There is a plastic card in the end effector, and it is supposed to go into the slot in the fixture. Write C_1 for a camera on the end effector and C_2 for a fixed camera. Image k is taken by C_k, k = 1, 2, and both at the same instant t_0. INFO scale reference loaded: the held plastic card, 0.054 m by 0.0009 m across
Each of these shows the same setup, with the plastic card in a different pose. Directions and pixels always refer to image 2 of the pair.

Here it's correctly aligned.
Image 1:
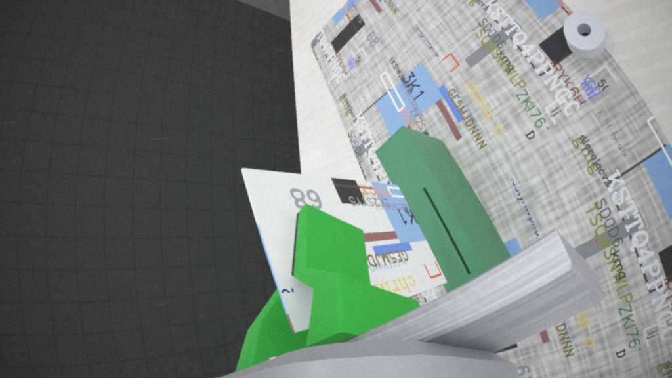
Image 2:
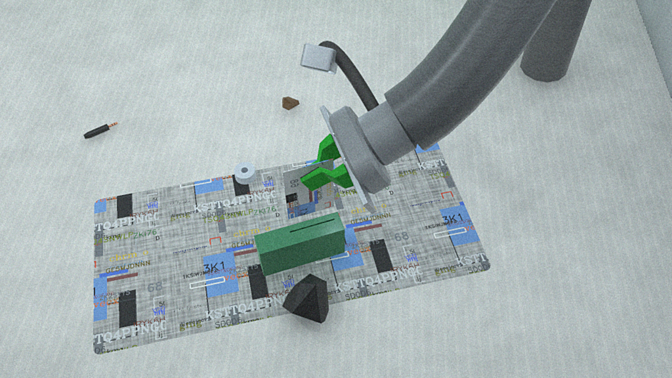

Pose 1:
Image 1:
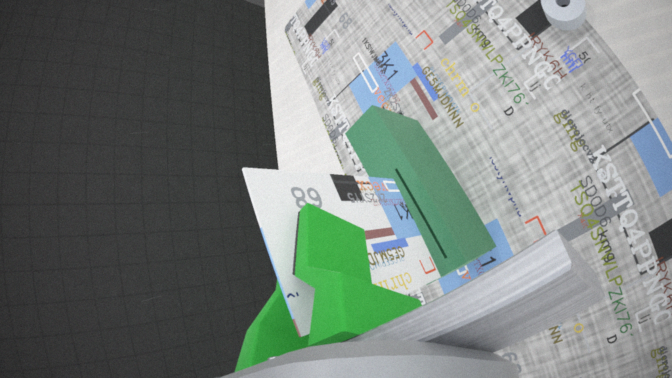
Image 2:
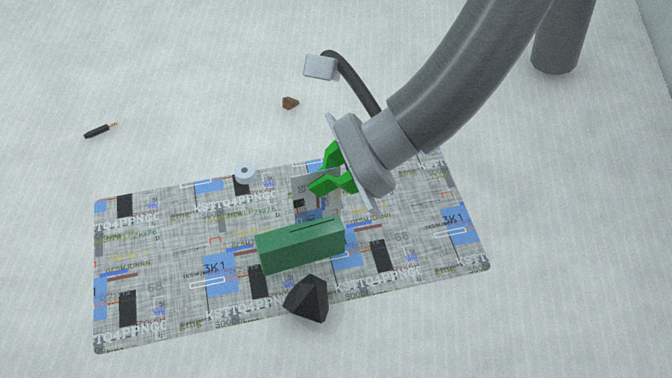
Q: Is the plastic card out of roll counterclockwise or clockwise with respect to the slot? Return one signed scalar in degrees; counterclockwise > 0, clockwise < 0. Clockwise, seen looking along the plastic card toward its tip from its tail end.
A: -3

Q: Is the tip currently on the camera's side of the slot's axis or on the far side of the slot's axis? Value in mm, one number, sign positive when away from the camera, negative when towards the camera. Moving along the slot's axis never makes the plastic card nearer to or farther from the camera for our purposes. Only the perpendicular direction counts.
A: 2

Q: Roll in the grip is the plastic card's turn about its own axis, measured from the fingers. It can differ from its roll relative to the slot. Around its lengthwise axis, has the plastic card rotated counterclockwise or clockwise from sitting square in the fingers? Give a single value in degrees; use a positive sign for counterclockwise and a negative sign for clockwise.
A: -3

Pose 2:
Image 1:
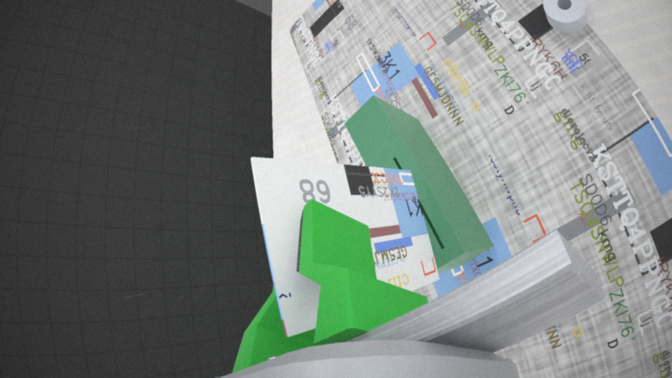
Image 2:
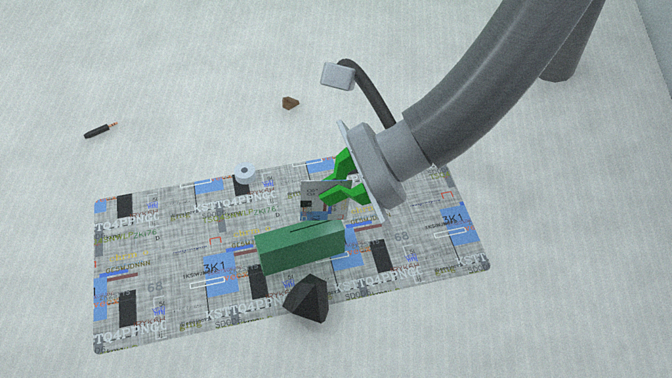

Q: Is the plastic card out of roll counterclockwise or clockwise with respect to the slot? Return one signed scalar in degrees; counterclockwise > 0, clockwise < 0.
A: -15

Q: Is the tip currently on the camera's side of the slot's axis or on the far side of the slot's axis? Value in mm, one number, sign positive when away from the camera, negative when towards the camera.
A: 3

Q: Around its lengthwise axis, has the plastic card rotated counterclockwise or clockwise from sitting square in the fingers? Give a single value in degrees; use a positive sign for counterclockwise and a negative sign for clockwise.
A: -15

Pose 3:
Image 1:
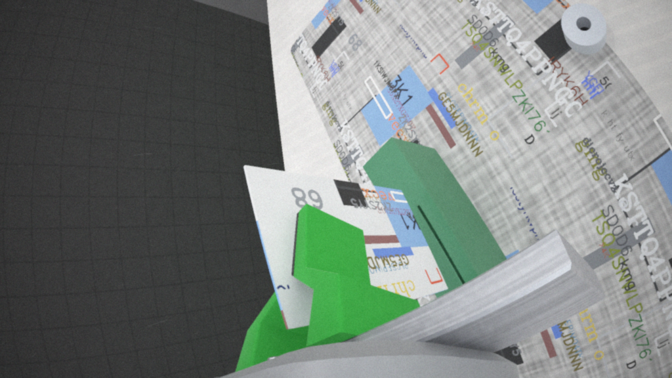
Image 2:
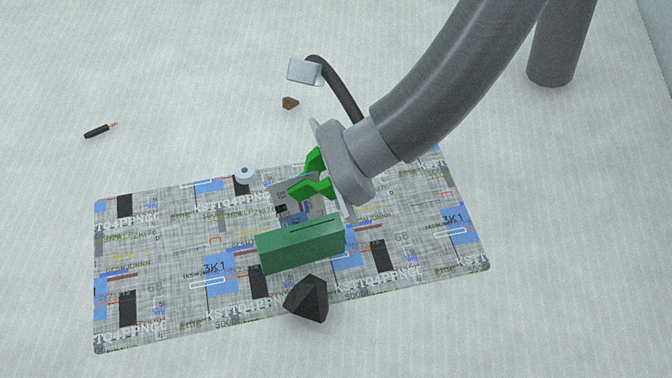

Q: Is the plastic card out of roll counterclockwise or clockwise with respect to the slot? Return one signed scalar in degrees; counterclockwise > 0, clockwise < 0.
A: -2

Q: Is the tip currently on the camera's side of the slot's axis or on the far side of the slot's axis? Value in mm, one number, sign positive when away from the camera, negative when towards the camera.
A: -2

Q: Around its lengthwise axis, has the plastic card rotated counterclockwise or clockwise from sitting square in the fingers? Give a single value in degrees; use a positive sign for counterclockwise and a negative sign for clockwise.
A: 0
